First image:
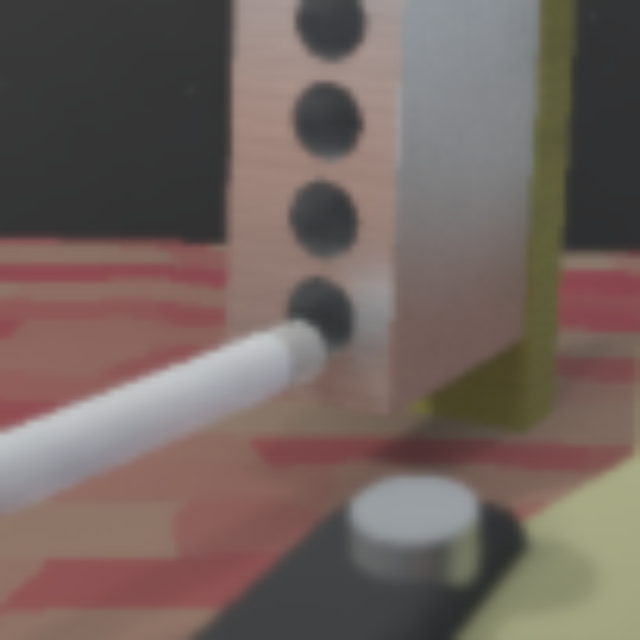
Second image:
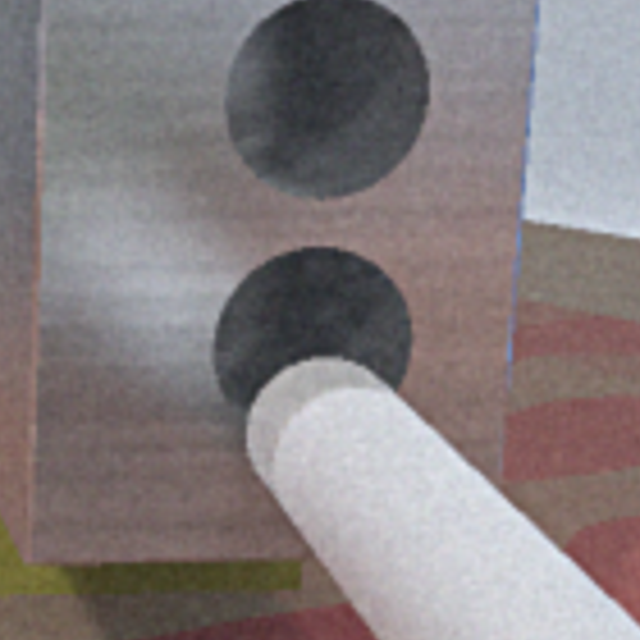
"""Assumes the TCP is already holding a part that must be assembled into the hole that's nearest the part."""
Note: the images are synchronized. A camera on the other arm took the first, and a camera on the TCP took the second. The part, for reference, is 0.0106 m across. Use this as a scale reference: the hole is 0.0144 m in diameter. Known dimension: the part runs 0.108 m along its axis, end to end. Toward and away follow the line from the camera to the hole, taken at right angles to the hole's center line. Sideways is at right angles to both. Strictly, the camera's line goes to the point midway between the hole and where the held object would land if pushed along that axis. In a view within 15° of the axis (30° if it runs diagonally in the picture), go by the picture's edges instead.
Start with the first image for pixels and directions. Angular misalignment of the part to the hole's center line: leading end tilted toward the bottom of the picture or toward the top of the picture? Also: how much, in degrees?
down, 2°

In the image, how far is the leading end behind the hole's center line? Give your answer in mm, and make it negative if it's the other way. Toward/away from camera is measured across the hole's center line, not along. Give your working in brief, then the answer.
The first image: leading end at (303, 349), hole at (320, 316)
The second image: leading end at (319, 428), hole at (312, 345)
Let g be the gap along the axis, d the offset away from the first image's camera, and s the offset downward in the first image
s ≈ 4.0 mm
In the first image it looks 5.0 mm out along the axis: 0.56 g + 0.83 d - 0.01 s = 5.0
In the second image it looks 4.1 mm across the axis (down is positive): 0.94 d + 0.35 s = 4.1
Solving: g = 4.7 mm, d = 2.9 mm
So: 2.9

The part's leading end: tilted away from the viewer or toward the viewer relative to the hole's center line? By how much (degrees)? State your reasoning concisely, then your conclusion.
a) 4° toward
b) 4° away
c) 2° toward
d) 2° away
If it were straight, the part would be seen about 35° from end-on
It's seen about 37° from end-on
Its rear end leans 37 - 35 = 2° away from the viewer, so its leading end points toward the viewer
So: c

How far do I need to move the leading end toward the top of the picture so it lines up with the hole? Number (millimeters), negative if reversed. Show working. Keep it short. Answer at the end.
Leading end at (303, 349), hole at (320, 316)
Gap along the axis ≈ 4.8 mm
Pushed straight in, it lands at (317, 342)
Its miss has a component of 22.4 px toward the bottom of the picture
Scale that way ≈ 5.59 px/mm
Offset = 22.4 / 5.59 = 4.0 mm
So: 4.0
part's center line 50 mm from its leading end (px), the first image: (113, 428)
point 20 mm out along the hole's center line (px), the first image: (259, 344)
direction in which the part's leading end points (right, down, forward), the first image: [0.46, -0.10, 0.88]
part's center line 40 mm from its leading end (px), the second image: (465, 596)
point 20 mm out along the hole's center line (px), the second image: (391, 410)
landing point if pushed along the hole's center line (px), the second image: (302, 412)

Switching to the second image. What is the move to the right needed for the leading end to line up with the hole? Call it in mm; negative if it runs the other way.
0.4

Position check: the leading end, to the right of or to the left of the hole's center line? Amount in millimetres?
left, 0.4 mm
